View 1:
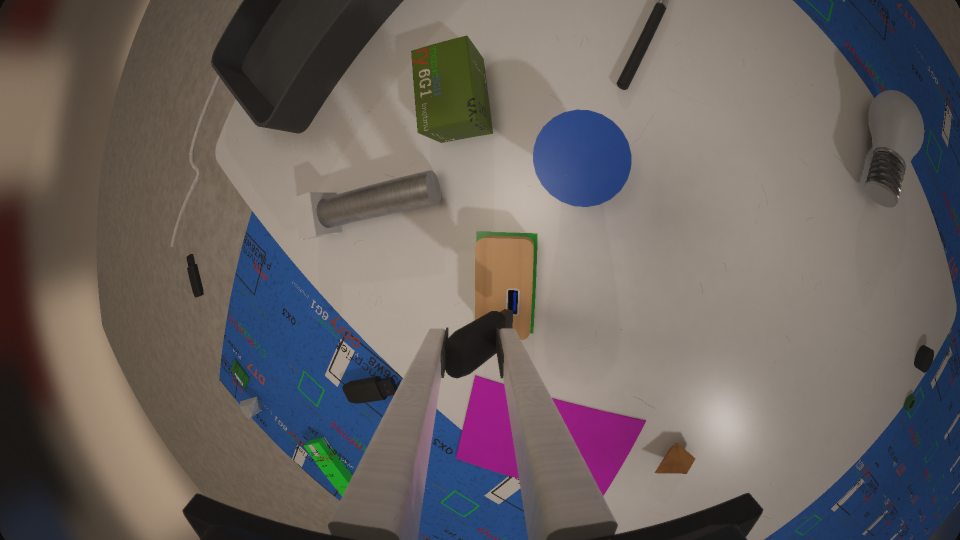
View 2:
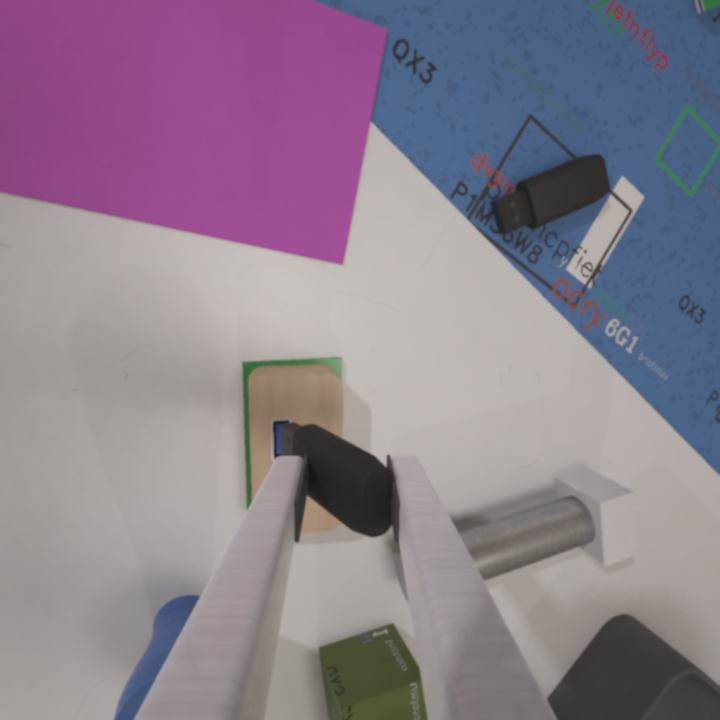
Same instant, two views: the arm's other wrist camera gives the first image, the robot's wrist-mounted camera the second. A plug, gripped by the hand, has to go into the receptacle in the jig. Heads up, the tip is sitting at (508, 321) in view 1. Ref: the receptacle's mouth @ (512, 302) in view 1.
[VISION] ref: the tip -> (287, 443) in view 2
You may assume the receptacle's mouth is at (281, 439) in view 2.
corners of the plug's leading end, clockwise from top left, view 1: (504, 308), (513, 310), (512, 334), (503, 333)
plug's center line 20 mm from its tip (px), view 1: (487, 336)
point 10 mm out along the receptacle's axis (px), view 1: (511, 308)
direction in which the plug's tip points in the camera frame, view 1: [0.50, -0.16, 0.85]
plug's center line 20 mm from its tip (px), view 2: (321, 465)
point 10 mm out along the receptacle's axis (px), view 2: (284, 450)
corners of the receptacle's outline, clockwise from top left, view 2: (272, 420), (289, 419), (290, 458), (273, 459)
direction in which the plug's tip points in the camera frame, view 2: [-0.53, -0.15, 0.83]
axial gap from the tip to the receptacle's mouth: 16.9 mm
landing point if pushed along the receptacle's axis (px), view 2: (283, 425)
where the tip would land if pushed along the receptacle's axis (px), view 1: (511, 310)

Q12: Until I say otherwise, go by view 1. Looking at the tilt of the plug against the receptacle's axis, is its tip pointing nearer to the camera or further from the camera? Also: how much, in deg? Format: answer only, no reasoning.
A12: 5° nearer

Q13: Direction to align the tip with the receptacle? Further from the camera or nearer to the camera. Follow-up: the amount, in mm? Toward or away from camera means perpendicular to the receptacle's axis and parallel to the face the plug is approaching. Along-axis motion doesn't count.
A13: 4.6 mm nearer

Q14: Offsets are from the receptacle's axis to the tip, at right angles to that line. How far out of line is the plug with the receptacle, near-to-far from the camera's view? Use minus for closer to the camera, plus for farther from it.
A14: +4.6 mm

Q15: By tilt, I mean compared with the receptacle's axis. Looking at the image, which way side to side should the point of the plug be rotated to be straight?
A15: Left

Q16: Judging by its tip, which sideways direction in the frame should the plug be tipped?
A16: Left

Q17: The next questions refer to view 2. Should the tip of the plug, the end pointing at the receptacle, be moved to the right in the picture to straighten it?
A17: Yes

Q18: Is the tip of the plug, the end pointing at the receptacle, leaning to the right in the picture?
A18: No
